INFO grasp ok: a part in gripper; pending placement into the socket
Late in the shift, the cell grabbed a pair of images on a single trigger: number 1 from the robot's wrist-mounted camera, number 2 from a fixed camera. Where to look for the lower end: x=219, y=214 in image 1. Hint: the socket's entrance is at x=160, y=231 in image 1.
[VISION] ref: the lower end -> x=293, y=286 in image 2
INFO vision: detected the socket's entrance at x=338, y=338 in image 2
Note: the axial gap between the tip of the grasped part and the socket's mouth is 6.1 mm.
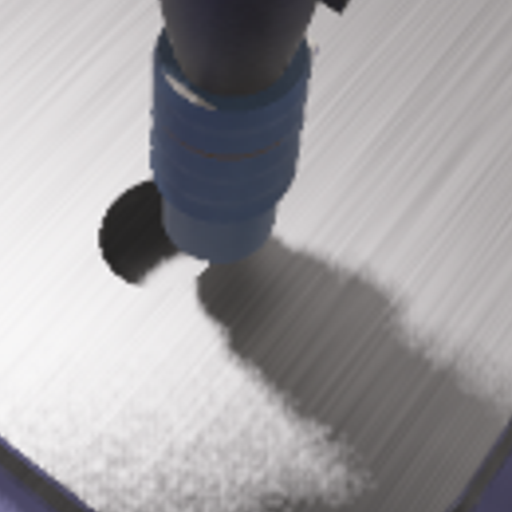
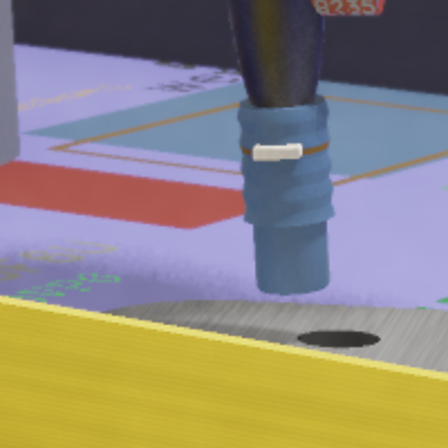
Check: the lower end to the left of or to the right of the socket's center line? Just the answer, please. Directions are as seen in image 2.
left

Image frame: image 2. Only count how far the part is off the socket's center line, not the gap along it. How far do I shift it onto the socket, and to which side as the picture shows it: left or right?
5 mm to the right
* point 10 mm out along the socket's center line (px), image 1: x=150, y=164
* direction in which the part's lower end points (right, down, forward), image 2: [0.02, 0.98, 0.22]
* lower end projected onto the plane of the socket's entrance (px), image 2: x=292, y=339
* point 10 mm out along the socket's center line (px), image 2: x=340, y=252

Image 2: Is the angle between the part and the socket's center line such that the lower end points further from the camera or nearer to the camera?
further
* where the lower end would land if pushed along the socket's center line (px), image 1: x=223, y=253

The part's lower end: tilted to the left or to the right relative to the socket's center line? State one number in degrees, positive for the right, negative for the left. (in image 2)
4
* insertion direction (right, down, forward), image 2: [-0.05, 0.99, 0.16]
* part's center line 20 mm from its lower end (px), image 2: x=283, y=112
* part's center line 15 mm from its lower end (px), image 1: x=229, y=102

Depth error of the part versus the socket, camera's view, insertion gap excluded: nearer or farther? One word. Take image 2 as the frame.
nearer

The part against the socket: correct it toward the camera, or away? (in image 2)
away

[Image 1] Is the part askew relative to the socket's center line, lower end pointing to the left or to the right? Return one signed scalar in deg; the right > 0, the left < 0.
-5

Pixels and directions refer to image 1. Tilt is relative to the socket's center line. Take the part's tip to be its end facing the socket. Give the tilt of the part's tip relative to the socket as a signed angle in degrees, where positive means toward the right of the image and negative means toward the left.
-5°
